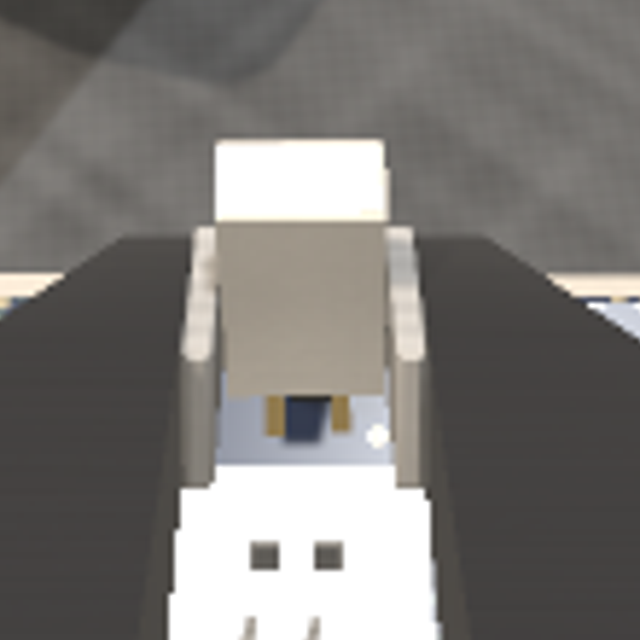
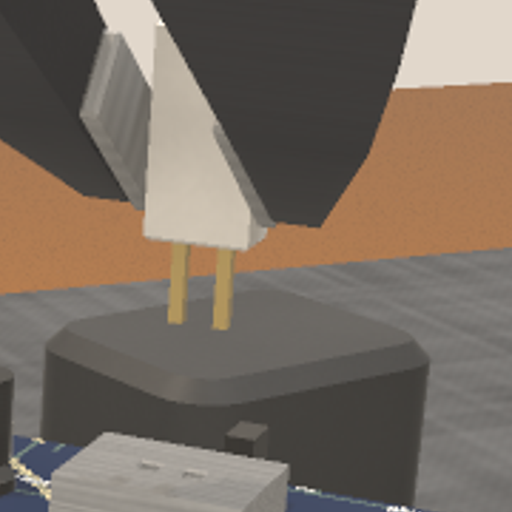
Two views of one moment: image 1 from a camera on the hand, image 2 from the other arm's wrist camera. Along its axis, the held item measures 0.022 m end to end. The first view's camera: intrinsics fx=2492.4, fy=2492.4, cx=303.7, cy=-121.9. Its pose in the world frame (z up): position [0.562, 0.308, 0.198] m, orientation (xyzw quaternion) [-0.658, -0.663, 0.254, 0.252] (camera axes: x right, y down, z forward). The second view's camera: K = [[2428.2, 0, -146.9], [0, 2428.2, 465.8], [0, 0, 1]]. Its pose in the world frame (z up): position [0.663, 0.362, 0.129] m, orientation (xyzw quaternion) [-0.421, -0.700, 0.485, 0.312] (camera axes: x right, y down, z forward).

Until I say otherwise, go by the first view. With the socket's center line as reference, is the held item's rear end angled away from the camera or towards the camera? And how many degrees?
1 deg away

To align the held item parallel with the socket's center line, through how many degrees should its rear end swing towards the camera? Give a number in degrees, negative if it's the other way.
1

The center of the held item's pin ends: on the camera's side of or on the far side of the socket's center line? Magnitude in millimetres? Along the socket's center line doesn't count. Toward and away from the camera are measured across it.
2 mm to the far side

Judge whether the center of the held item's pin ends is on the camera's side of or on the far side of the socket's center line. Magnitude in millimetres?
2 mm to the far side

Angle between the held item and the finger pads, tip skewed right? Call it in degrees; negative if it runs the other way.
1

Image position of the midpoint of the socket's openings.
(296, 557)

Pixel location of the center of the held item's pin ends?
(308, 426)

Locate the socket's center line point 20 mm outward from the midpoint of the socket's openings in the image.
(296, 372)

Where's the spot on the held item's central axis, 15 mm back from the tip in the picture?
(303, 267)

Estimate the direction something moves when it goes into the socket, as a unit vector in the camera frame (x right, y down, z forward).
[0.00, 0.67, 0.74]

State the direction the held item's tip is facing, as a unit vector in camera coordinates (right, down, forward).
[0.02, 0.68, 0.73]

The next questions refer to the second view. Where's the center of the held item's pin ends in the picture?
(199, 324)

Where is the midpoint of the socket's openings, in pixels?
(171, 469)

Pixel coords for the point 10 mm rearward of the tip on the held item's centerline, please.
(207, 192)

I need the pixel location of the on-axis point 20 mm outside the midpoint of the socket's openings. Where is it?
(191, 210)

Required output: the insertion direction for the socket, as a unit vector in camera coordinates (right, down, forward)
[-0.03, 0.94, 0.34]

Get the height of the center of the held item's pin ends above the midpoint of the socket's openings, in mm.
11

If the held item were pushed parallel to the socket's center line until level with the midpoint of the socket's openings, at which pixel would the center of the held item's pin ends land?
(188, 462)

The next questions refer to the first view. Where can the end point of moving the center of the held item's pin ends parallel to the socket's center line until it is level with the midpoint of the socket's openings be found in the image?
(307, 523)
